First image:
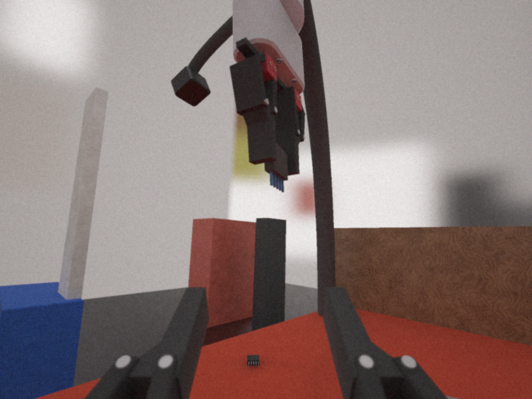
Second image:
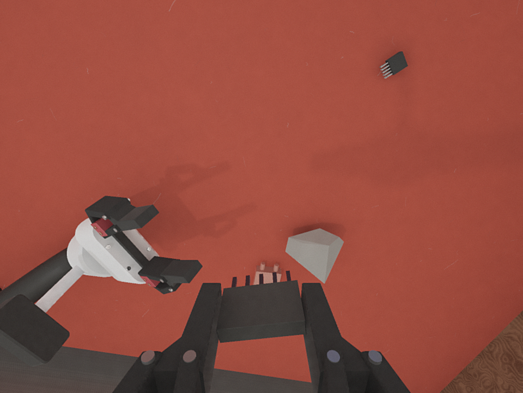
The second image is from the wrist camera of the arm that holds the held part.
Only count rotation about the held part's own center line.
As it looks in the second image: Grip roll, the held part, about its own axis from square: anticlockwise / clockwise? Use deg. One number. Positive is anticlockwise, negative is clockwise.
8

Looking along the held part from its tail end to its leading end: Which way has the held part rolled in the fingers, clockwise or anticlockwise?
Anticlockwise

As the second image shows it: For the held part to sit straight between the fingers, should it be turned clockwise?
Yes

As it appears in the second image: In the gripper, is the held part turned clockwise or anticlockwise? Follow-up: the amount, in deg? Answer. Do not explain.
8 degrees anticlockwise
